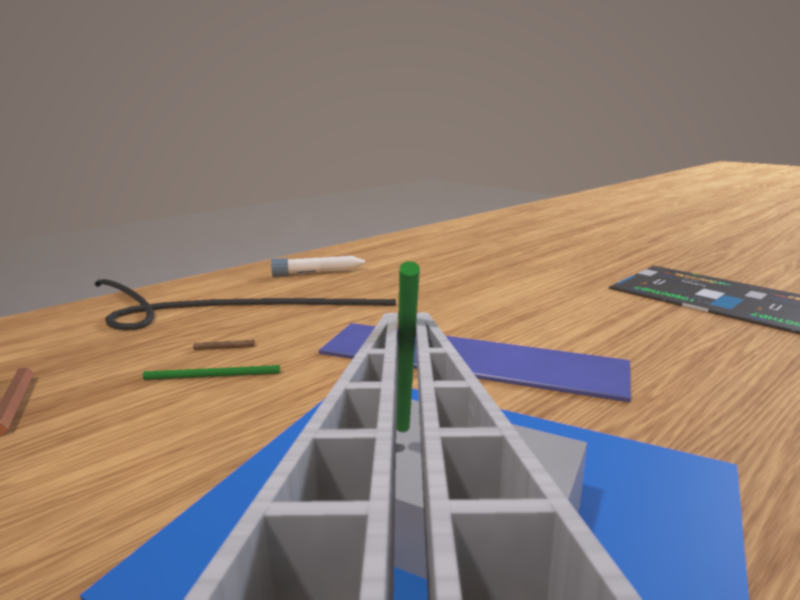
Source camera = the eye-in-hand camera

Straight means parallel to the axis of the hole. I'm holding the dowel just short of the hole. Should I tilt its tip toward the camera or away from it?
Toward the camera.

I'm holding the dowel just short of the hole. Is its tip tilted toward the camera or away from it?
Away from the camera.

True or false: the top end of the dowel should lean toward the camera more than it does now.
False

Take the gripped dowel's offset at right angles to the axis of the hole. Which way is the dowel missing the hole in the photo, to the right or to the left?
It's missing it to the right.

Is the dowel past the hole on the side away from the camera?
No

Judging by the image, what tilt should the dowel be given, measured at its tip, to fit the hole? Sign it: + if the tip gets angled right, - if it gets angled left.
2°

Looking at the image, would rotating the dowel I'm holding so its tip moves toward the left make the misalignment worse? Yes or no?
Yes
